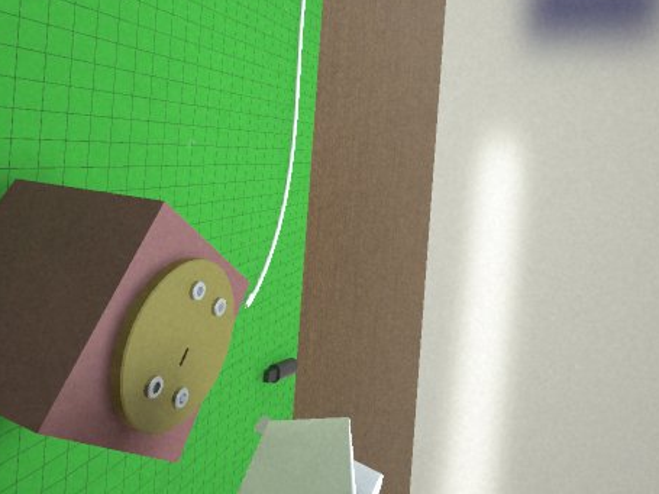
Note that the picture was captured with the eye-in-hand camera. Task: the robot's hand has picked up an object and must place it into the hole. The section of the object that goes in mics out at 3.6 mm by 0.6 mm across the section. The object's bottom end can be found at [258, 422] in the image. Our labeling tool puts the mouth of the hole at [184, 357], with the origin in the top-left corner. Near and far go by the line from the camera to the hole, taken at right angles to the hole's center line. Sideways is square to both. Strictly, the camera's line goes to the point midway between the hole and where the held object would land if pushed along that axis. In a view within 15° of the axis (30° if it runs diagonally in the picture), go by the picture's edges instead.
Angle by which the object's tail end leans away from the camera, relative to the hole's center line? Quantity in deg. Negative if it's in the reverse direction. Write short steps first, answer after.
Tip at [258, 422]
20 mm back along its center line: [337, 469]
If it were straight, that would be at [343, 453]
The difference has a component of 0.7 px nearer to the camera
At about 1.43 px/mm, that's 0.7 / 1.43 = 0.5 mm
Its tail end leans asin(0.5 / 20) = 1° that way, so its tip points further from the camera
So: -1
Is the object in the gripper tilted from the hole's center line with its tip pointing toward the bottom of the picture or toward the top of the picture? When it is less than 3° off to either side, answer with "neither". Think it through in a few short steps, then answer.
Tip at [258, 422]
20 mm back along its center line: [337, 469]
If it were straight, that would be at [343, 453]
The difference has a component of 16.4 px toward the bottom of the picture
At about 5.9 px/mm, that's 16.4 / 5.9 = 2.8 mm
Its tail end leans asin(2.8 / 20) = 8° that way, so its tip points toward the top of the picture
So: up
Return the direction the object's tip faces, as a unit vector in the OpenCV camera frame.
[-0.85, -0.17, 0.50]
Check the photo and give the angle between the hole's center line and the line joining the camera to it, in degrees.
55
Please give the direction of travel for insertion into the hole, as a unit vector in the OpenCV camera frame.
[-0.91, -0.07, 0.42]
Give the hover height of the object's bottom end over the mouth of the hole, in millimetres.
23.4
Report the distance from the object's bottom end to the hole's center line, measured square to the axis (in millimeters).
8.0
